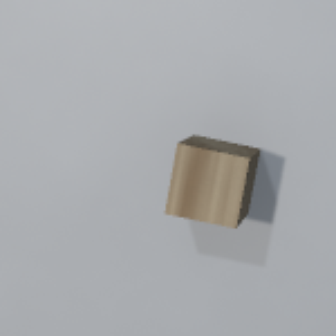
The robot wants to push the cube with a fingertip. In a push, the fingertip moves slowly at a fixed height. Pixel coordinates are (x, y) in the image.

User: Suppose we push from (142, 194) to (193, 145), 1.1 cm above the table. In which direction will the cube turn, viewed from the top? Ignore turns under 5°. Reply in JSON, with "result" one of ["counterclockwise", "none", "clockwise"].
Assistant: {"result": "clockwise"}
